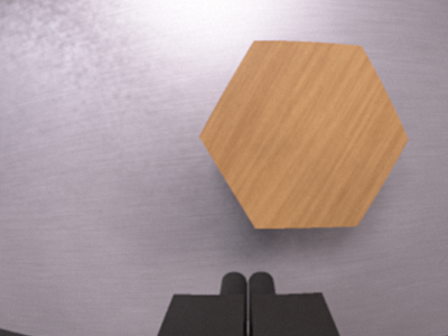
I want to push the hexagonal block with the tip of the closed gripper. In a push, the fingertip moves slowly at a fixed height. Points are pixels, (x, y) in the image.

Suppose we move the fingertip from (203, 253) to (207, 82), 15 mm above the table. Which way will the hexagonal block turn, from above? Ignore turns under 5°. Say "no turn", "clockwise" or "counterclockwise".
clockwise
